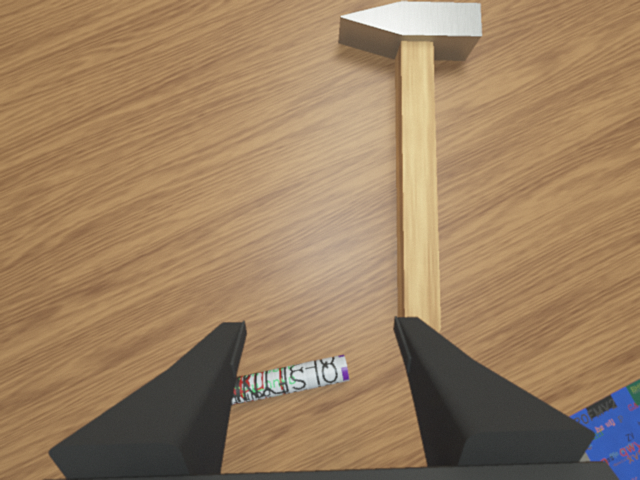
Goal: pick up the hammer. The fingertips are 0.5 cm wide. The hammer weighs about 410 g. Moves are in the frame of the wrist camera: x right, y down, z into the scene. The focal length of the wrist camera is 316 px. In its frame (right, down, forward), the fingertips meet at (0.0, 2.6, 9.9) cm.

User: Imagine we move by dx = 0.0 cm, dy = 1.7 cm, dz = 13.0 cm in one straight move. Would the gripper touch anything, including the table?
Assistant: Yes

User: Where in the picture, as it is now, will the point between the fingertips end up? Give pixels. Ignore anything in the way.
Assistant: (319, 299)

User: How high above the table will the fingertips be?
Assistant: -1.2 cm
